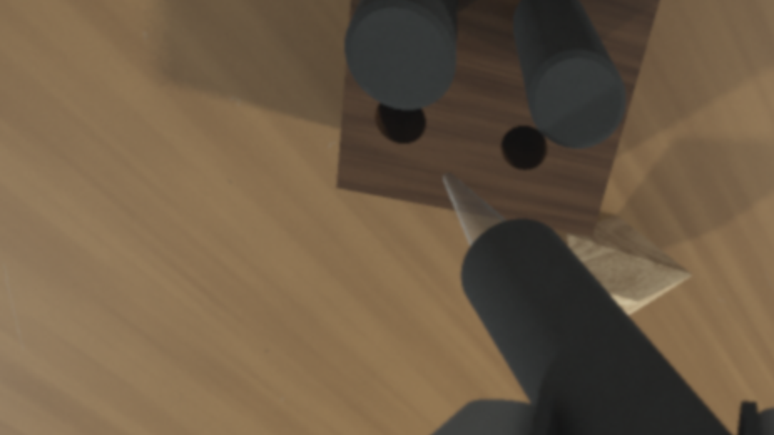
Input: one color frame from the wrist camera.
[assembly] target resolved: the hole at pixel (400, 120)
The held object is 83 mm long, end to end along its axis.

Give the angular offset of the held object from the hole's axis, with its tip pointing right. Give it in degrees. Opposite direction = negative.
-16

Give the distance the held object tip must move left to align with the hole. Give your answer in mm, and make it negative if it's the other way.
9.8

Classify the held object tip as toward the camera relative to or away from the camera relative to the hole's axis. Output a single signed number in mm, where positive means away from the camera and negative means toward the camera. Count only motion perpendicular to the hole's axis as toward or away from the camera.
-6.9

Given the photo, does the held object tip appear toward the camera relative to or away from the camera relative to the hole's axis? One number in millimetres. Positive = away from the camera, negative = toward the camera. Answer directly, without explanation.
-6.9
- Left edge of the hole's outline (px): (374, 114)
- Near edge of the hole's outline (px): (403, 96)
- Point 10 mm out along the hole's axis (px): (397, 136)
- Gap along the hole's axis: 42.2 mm
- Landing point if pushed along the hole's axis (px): (451, 99)
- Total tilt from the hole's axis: 17°
